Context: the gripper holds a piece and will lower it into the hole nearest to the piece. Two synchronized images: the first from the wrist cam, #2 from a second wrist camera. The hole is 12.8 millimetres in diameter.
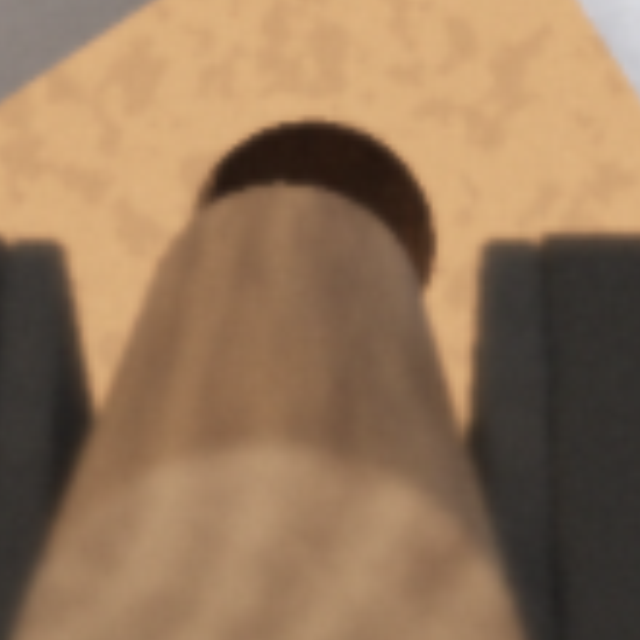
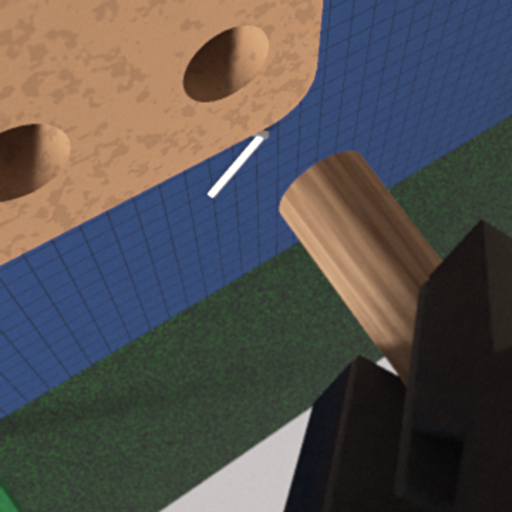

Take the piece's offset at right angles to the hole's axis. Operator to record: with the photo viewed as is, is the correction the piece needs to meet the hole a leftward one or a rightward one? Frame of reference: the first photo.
Rightward

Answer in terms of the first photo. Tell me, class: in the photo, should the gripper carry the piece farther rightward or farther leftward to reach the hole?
It should carry it farther rightward.

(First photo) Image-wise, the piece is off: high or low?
Low

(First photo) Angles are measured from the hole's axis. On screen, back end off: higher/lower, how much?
Lower, 2°
